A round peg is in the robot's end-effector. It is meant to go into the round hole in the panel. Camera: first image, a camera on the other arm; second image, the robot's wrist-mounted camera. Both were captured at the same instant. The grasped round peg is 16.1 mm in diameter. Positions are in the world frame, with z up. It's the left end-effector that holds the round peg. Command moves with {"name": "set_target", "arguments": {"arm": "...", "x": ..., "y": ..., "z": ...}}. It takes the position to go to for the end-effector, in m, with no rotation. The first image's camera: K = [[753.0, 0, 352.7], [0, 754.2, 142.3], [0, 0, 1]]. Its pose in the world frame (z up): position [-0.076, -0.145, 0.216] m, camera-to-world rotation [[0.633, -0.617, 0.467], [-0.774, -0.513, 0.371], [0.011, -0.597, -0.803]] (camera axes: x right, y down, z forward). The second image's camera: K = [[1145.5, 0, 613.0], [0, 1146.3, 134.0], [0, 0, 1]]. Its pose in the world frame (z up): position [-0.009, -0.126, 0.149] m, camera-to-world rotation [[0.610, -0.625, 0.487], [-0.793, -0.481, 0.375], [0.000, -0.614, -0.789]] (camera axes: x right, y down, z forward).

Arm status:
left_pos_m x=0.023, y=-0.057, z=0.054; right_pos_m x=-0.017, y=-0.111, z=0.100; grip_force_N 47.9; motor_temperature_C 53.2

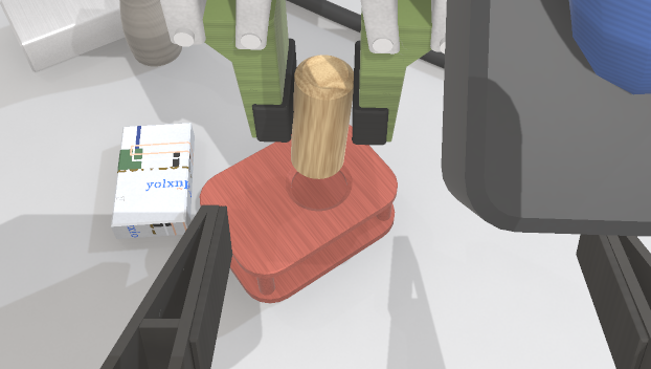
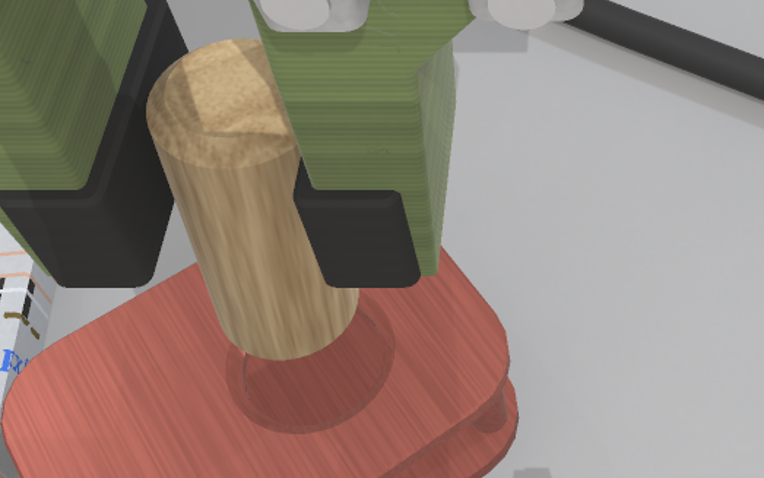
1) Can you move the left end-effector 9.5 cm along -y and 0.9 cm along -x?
{"name": "set_target", "arguments": {"arm": "left", "x": 0.014, "y": -0.152, "z": 0.054}}
